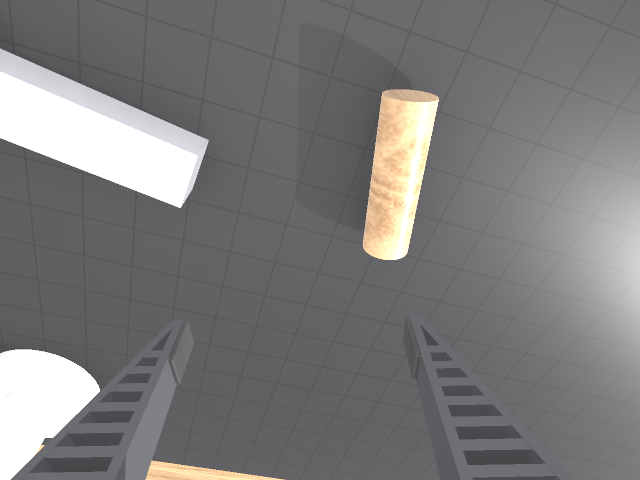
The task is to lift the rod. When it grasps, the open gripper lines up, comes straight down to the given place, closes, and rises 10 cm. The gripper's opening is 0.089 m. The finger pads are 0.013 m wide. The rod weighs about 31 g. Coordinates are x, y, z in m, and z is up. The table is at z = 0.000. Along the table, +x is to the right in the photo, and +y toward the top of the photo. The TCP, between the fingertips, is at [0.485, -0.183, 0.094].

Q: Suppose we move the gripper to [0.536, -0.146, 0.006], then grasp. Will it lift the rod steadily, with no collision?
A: Yes.

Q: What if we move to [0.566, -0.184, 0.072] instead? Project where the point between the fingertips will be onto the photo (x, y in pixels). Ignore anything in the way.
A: [471, 294]

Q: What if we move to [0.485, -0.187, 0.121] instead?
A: [295, 389]

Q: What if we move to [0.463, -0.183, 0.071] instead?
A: [251, 293]

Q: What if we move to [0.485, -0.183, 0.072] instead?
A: [299, 295]

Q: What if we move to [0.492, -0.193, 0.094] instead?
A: [312, 344]

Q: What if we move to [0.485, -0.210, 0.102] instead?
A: [298, 386]

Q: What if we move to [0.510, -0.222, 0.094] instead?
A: [351, 387]

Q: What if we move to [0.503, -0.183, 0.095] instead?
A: [340, 330]
